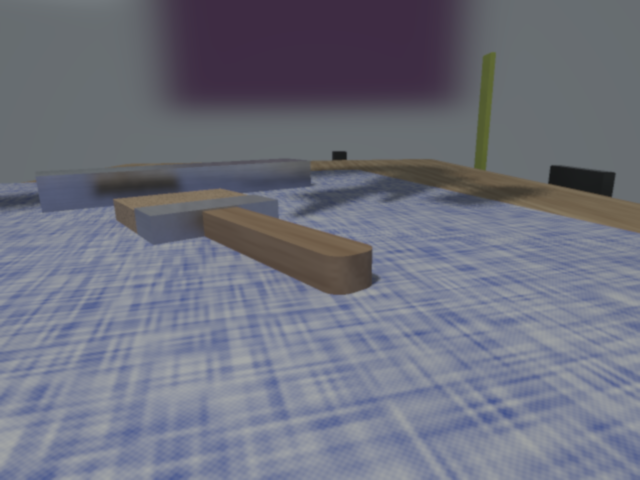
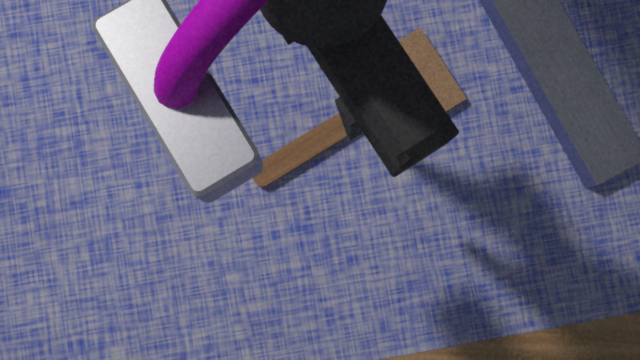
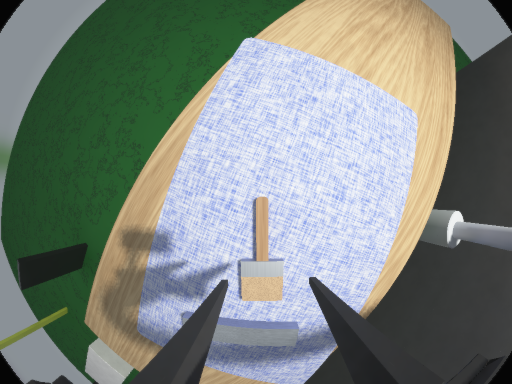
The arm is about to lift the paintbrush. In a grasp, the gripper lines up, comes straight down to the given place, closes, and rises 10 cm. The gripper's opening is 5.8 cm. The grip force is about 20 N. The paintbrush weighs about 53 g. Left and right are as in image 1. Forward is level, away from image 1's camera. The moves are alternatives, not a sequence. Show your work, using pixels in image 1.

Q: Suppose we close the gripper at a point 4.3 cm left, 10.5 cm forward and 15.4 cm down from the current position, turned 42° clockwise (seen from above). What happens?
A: Open fingertips: [168, 198] and [255, 198]
Their height above the table: 0.6 cm
Way in: clear.
The fingers overlap it by 0.6 cm from their tips.
They only catch its edge, so the first finger pushes it aside.
Answer: A finger catches its edge, and pushes it aside.

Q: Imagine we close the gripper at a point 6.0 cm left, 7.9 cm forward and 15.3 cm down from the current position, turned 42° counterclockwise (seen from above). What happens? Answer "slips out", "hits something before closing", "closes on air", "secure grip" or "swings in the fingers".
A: Open fingertips: [144, 212] and [194, 196]
Their height above the table: 0.7 cm
Way in: a finger hits the paintbrush at [147, 203].
Answer: hits something before closing

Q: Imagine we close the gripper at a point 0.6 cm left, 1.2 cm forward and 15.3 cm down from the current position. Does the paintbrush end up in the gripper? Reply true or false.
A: Open fingertips: [176, 238] and [295, 218]
Their height above the table: 0.7 cm
Way in: clear.
The fingers overlap it by 0.5 cm from their tips.
Width at the pads: 1.7 cm
Once gripped, the pads press on it head-on.
Weight: about 53 g
Center of mass: [214, 218], 3.0 cm horizontally from the middle of where it's gripped
The pads can hold that.
Answer: true

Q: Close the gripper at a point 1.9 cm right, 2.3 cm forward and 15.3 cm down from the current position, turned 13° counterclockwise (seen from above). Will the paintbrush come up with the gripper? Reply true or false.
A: Open fingertips: [253, 234] and [336, 212]
Their height above the table: 0.7 cm
Way in: a finger hits the paintbrush at [256, 223].
Answer: false

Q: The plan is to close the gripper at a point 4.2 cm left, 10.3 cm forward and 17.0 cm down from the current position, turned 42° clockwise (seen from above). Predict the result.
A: Open fingertips: [171, 223] and [256, 223]
Their height above the table: -1.0 cm
Way in: a finger hits the table at [170, 208].
Answer: A finger hits the table on the way in.
